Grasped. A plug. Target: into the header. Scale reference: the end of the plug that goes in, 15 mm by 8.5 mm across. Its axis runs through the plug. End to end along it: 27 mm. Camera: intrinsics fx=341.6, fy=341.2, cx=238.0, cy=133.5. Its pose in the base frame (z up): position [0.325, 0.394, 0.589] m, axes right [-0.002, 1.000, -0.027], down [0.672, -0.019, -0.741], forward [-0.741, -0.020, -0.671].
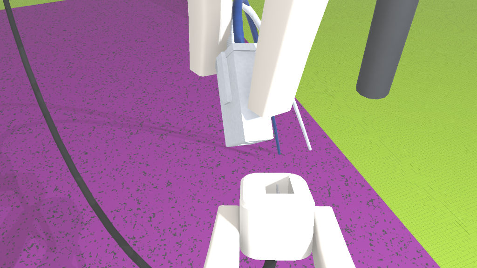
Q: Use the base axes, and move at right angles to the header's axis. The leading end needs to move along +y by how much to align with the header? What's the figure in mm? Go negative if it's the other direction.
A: 10.5

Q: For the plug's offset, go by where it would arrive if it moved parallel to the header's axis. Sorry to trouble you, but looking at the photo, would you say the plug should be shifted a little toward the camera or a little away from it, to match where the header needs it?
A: away

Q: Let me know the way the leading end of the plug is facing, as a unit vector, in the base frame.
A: [0.73, 0.11, -0.68]

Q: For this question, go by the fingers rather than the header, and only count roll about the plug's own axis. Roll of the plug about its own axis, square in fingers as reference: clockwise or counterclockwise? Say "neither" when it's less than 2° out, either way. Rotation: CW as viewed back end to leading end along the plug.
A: Clockwise

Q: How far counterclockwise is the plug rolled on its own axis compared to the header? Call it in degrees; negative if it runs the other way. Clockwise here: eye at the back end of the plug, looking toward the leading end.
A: 25

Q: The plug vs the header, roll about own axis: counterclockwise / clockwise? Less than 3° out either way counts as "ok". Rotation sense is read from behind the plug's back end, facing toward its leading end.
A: Counterclockwise

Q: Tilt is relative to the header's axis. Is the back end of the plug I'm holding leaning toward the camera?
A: No.

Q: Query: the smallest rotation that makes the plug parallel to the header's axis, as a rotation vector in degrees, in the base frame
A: [-7, 20, -4]

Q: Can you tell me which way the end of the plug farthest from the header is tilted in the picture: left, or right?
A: Left

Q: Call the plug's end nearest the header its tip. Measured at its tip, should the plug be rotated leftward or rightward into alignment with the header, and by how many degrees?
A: Leftward, 9°
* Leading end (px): (248, 143)
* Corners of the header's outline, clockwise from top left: (263, 175), (288, 175), (294, 193), (266, 193)
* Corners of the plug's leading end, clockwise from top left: (226, 147), (245, 141), (273, 138), (251, 144)
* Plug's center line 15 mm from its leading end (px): (241, 92)
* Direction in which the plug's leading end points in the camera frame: [0.13, 0.99, -0.09]
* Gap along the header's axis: 19.1 mm
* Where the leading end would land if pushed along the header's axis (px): (248, 204)
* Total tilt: 21°
